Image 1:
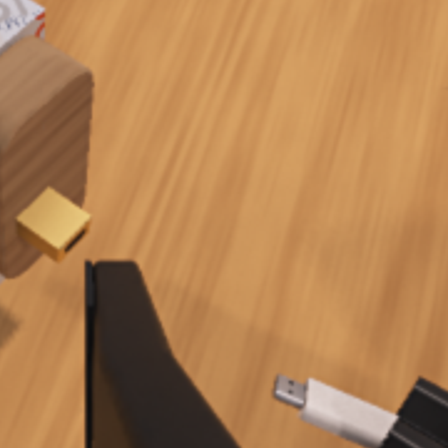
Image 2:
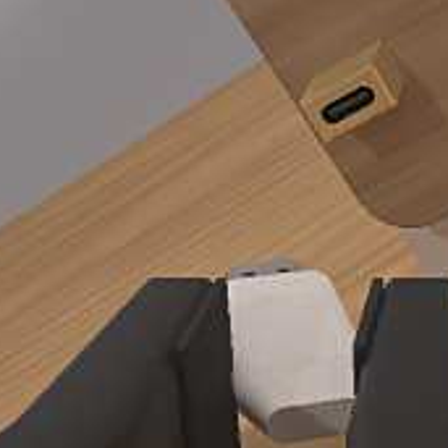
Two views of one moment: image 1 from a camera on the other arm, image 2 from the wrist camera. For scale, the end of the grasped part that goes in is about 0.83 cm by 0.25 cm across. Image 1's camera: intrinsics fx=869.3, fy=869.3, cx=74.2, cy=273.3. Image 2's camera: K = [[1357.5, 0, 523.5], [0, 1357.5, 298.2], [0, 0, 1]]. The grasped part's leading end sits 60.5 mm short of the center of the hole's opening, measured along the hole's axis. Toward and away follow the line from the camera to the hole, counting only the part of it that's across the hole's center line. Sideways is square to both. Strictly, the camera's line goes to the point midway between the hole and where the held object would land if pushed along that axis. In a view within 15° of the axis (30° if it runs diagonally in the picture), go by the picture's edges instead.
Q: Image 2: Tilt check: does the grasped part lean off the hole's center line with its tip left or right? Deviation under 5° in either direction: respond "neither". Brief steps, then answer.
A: Tip at [263, 272]
30 mm back along its center line: [307, 391]
If it were straight, that would be at [206, 412]
The difference has a component of 86.2 px right
At about 11.2 px/mm, that's 86.2 / 11.2 = 7.7 mm
Its rear end leans asin(7.7 / 30) = 15° that way, so its tip points left
Final answer: Left

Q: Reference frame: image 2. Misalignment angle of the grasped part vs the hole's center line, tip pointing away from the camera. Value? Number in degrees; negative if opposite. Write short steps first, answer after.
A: Tip at [263, 272]
30 mm back along its center line: [307, 391]
If it were straight, that would be at [206, 412]
The difference has a component of 46.2 px toward the camera
At about 9.45 px/mm, that's 46.2 / 9.45 = 4.9 mm
Its rear end leans asin(4.9 / 30) = 9° that way, so its tip points away from the camera
Final answer: 9

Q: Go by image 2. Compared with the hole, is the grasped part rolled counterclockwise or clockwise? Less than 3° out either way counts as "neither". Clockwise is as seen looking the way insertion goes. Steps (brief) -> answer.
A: Across its tip, its midline runs from [225, 276] to [300, 267]
Matched to the hole, that would run from [232, 292] to [294, 251]
So it's rolled about 29° clockwise
Final answer: Clockwise
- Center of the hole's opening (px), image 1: [75, 240]
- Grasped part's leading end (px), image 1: [274, 385]
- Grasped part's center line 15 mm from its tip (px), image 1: [336, 411]
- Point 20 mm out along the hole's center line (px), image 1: [138, 285]
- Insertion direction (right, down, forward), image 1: [-0.78, -0.56, 0.29]
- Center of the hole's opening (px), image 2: [347, 105]
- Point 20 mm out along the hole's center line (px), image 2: [330, 150]
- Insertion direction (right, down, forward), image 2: [0.00, -0.44, 0.90]
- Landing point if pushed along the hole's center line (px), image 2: [333, 101]
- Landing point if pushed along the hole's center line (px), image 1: [71, 241]
